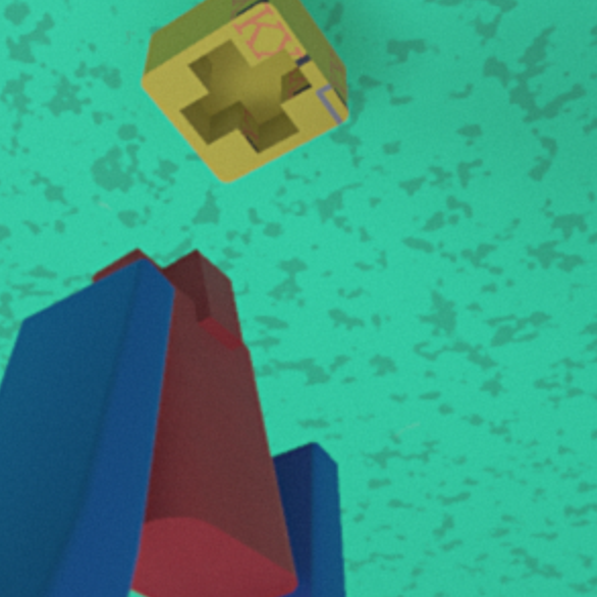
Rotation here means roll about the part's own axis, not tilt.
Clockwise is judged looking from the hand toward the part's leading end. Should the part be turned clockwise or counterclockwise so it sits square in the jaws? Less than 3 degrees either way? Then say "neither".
neither
